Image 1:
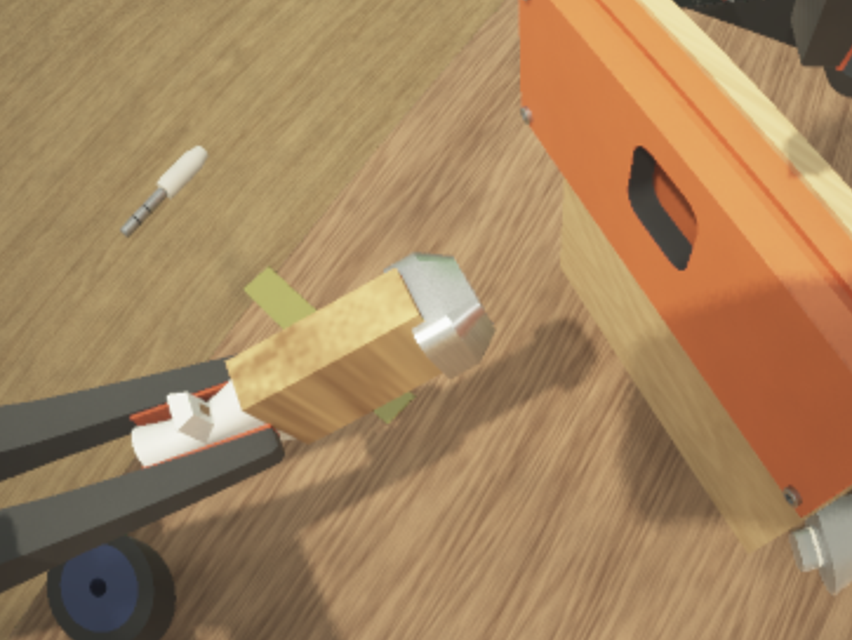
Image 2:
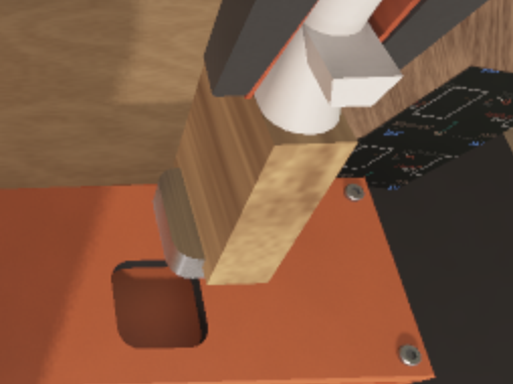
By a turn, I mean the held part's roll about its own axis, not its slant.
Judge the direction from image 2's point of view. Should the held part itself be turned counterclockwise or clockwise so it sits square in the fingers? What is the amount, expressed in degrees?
0°
